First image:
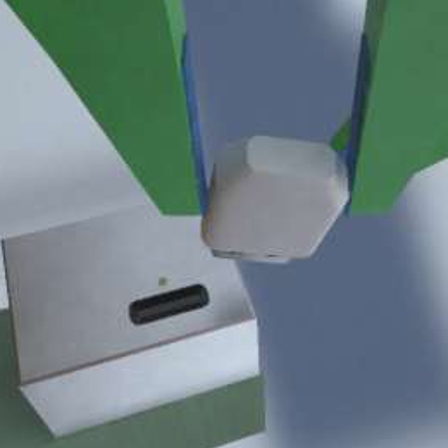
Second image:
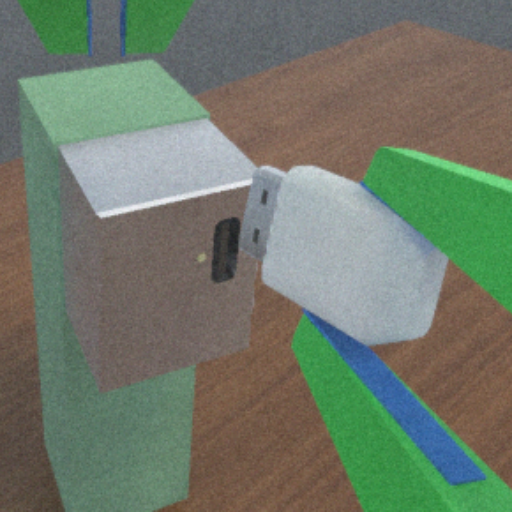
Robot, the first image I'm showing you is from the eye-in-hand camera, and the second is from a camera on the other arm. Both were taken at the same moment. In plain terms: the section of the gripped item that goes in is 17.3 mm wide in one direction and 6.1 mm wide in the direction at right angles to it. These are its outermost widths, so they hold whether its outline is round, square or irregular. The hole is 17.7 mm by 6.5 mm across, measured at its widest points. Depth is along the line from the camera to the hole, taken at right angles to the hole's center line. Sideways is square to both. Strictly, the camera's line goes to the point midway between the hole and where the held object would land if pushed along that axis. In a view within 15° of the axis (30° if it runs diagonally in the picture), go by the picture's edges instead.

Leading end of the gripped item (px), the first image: x=251, y=248
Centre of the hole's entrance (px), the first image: x=169, y=304
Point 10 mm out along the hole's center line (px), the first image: x=163, y=279
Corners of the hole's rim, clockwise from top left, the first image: x=126, y=303, x=204, y=281, x=212, y=305, x=132, y=327
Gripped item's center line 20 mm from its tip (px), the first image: x=270, y=204
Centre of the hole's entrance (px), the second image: x=225, y=250
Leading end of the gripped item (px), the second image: x=255, y=208
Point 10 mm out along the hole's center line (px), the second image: x=248, y=279
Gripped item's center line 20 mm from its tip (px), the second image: x=338, y=249
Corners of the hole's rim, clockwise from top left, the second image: x=214, y=221, x=241, y=215, x=235, y=278, x=210, y=285
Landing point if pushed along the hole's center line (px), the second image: x=227, y=178
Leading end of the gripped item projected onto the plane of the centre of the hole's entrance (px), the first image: x=252, y=277

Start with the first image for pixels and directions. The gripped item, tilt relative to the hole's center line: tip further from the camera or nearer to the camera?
Further

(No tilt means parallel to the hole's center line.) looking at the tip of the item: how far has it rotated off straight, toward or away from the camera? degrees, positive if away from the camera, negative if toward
+13°

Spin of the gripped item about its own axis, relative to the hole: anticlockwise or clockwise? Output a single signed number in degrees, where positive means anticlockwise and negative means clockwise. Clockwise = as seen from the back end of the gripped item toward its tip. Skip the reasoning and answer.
-17

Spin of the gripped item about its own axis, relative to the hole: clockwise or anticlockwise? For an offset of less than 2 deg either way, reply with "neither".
Clockwise

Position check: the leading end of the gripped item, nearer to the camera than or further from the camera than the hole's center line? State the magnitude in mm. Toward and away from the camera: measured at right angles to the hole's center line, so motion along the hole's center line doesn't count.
4 mm further

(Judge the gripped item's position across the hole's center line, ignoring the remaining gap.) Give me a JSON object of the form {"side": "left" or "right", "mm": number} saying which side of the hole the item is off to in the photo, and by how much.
{"side": "right", "mm": 19}

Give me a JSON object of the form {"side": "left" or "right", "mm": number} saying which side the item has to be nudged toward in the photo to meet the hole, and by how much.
{"side": "left", "mm": 19}

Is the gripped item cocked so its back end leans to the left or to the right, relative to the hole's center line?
Right

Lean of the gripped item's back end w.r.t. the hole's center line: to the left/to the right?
Right

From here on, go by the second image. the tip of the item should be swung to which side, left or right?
right

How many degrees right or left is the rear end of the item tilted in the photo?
16° right.

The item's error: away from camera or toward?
Toward the camera.

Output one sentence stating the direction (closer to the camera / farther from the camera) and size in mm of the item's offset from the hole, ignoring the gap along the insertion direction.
The item is 16 mm closer to the camera.
